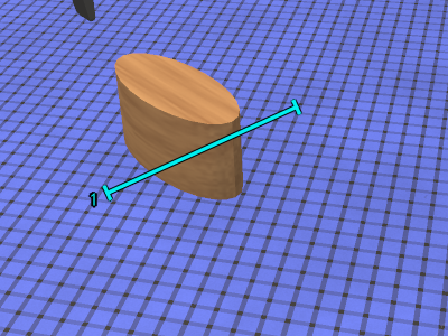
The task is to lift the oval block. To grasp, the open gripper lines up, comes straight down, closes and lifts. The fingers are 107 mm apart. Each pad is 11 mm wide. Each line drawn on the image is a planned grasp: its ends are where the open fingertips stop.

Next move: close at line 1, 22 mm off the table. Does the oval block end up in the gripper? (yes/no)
yes
